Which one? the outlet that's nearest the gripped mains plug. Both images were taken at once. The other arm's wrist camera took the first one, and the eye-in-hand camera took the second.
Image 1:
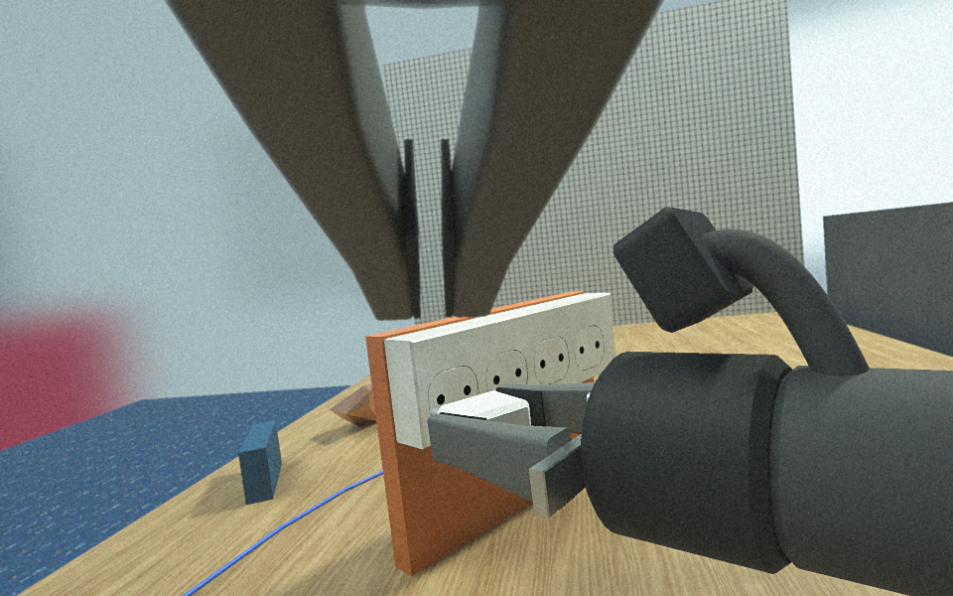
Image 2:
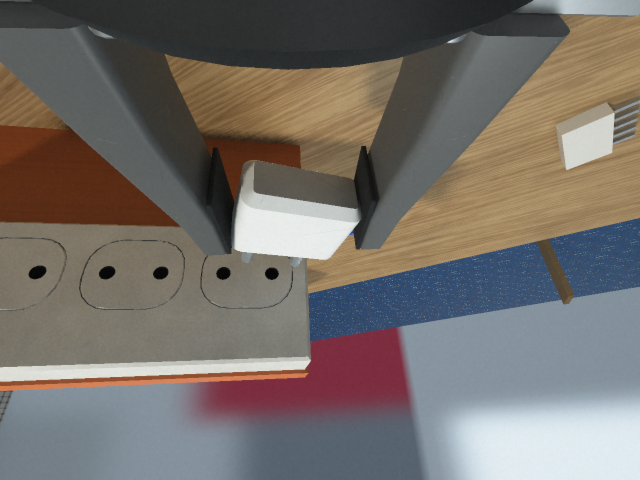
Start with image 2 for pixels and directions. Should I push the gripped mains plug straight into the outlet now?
Not yet. Tilt the gripped mains plug's rear end 12° left, pivoting on its leading end. Shift the gripped mains plug 9.1 mm left and 2.8 mm toward the camera. Then slide it straight in.

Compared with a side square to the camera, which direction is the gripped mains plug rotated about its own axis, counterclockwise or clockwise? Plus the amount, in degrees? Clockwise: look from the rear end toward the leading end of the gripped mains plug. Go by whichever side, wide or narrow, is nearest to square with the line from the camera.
23° counterclockwise
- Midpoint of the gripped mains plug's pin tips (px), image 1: (448, 406)
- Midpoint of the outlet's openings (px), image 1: (454, 394)
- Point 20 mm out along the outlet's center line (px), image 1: (480, 399)
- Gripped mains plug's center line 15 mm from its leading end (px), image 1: (464, 412)
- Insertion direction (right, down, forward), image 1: [-0.70, 0.02, 0.72]
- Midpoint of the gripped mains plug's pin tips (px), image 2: (270, 260)
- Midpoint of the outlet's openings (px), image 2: (247, 273)
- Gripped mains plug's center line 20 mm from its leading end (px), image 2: (283, 235)
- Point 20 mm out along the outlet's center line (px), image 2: (245, 250)
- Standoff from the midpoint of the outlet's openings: 4.9 mm
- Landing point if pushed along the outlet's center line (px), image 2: (270, 265)
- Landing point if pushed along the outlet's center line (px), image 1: (442, 405)
